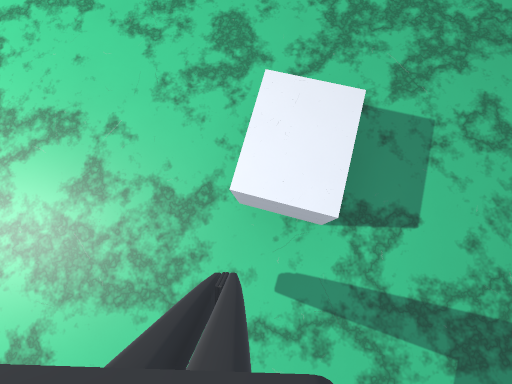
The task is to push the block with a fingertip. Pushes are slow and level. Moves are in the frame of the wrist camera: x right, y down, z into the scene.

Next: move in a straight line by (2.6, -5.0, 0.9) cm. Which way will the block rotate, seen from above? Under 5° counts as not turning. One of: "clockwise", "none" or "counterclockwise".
none

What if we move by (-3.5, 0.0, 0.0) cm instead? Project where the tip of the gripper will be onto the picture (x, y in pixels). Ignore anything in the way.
(158, 282)

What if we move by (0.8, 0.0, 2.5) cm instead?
(243, 268)

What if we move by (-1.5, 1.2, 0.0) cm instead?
(196, 305)
